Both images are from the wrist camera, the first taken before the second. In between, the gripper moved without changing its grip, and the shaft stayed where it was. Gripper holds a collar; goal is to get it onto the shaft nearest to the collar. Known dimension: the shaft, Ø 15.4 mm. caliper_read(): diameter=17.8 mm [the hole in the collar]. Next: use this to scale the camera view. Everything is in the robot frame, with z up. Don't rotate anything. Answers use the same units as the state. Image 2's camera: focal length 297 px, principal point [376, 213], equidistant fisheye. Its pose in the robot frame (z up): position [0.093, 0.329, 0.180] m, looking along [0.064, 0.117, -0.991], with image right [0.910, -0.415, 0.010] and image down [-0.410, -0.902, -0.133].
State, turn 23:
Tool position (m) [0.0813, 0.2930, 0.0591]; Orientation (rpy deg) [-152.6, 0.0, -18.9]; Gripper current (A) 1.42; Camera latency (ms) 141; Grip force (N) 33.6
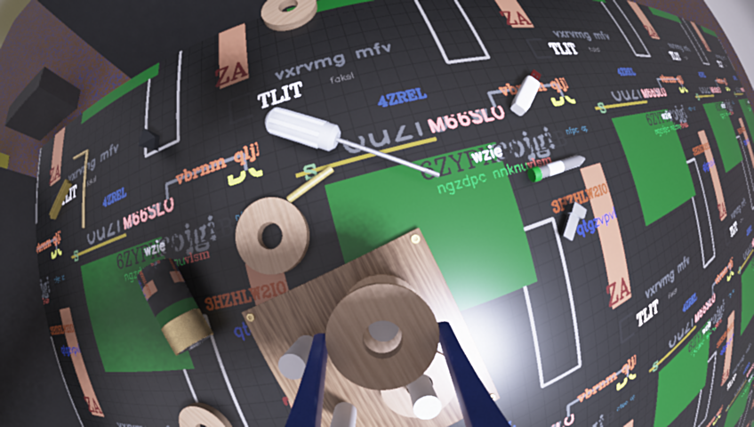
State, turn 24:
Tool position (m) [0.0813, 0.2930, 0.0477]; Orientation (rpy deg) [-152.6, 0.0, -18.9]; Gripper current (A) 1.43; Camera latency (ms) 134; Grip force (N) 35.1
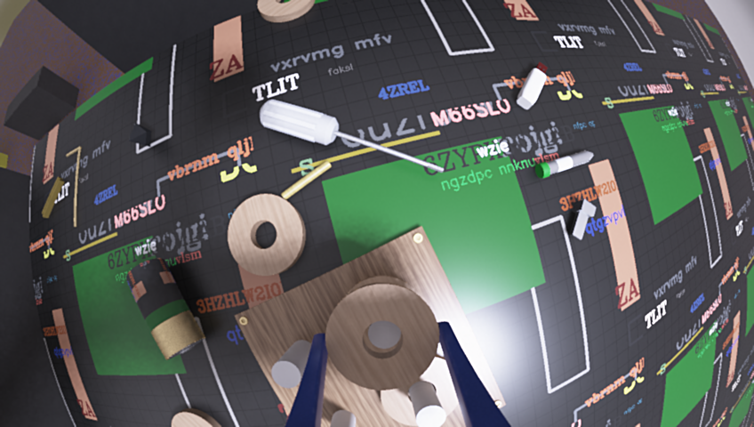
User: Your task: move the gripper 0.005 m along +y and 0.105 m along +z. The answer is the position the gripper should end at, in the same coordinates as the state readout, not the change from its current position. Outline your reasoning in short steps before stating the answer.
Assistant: Now at [0.0813, 0.2930, 0.0477]
Move by [0.0000, 0.0050, 0.1050]
x: 0.0813 + 0.0000 = 0.0813
y: 0.2930 + 0.0050 = 0.2980
z: 0.0477 + 0.1050 = 0.1527
Answer: [0.0813, 0.2980, 0.1527]

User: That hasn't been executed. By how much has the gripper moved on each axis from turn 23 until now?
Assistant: [0.0000, 0.0000, -0.0114]
